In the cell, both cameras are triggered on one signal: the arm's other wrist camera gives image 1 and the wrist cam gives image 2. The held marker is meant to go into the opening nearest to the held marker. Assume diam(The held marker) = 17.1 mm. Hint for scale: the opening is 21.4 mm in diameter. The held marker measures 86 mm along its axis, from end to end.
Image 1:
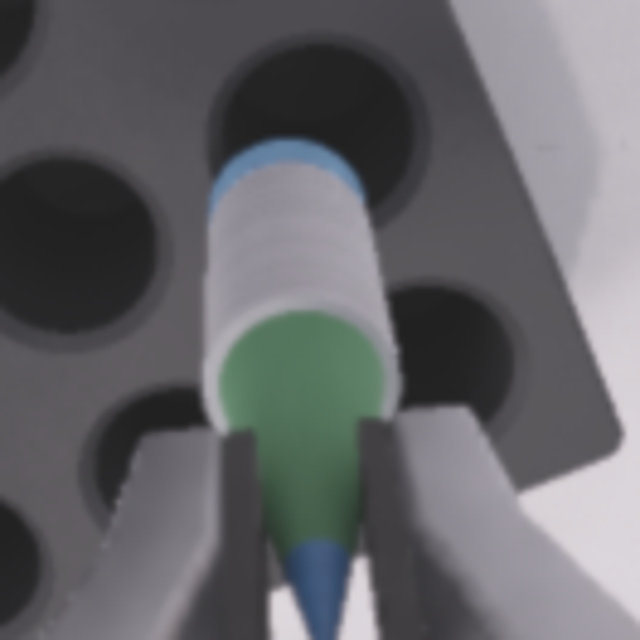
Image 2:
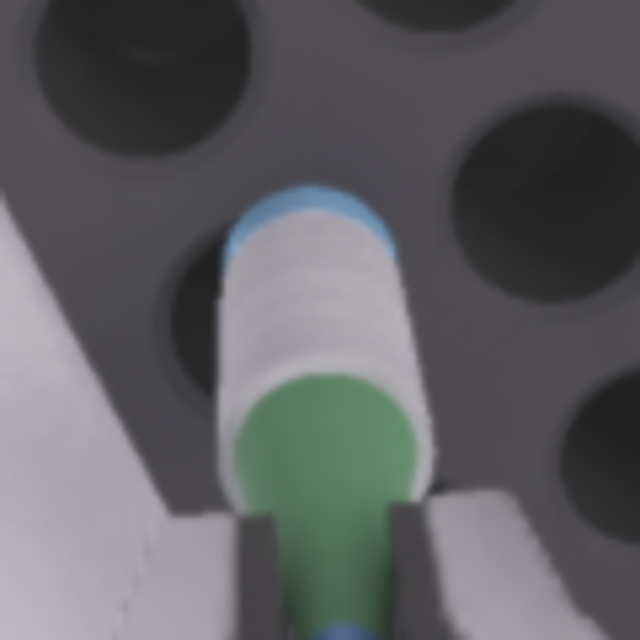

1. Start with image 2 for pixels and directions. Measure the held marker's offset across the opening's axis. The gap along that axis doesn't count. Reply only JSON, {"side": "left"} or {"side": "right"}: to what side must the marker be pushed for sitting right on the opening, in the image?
{"side": "left"}
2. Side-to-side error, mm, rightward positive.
3.9 mm
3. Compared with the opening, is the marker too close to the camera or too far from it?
Too close
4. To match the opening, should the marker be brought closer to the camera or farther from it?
Farther
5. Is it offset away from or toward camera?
Toward
